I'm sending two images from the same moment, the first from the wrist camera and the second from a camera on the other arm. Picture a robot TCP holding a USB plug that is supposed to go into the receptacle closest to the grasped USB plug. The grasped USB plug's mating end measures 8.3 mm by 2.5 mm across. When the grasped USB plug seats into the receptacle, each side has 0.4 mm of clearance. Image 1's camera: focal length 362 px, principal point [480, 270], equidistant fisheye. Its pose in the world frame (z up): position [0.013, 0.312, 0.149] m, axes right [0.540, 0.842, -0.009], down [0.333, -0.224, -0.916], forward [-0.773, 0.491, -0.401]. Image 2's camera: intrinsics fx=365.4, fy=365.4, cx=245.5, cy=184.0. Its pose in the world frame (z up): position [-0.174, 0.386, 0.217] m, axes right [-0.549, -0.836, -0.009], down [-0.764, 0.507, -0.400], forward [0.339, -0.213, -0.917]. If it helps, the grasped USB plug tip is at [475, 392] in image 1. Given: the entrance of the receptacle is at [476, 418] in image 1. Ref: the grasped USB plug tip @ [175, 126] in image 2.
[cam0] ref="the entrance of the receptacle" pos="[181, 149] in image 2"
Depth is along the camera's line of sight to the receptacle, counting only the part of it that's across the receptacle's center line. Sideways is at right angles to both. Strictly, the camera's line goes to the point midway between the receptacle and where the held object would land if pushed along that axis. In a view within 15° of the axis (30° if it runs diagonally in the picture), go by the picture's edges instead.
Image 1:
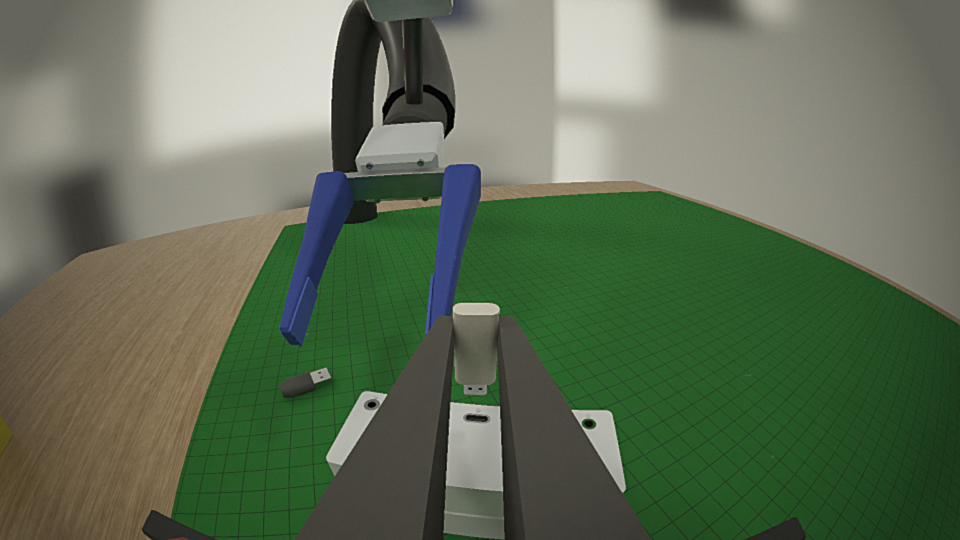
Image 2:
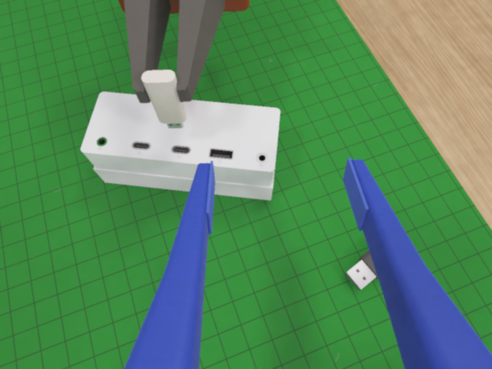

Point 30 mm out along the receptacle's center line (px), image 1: [475, 359]
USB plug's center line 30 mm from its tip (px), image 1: [476, 325]
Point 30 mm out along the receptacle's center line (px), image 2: [170, 118]
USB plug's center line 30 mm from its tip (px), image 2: [161, 86]
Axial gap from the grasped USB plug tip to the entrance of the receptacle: 18 mm
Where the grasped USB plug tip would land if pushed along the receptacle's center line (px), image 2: [181, 144]
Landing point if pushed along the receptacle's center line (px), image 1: [476, 424]
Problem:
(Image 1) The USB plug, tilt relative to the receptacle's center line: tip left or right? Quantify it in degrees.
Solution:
Left, 1.3 deg
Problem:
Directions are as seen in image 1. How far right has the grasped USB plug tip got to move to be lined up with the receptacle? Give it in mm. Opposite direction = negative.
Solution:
0
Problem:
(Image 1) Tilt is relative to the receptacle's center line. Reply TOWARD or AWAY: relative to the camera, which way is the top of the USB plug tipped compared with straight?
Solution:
TOWARD
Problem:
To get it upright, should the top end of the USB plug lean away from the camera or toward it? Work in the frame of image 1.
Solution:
away
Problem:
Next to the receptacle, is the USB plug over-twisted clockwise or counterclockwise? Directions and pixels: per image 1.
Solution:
counterclockwise
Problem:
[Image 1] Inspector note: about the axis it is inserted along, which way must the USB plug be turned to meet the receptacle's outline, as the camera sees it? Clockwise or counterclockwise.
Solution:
clockwise
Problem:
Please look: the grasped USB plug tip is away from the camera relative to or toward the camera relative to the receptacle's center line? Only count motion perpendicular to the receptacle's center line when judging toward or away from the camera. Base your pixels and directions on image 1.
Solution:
Toward
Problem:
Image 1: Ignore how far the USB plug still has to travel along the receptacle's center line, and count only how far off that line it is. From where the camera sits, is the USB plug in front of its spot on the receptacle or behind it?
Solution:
in front
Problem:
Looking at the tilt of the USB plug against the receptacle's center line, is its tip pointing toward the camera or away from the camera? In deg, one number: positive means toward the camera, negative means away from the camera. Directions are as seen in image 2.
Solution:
+3.0
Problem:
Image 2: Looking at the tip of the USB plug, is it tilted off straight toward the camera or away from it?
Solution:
Toward
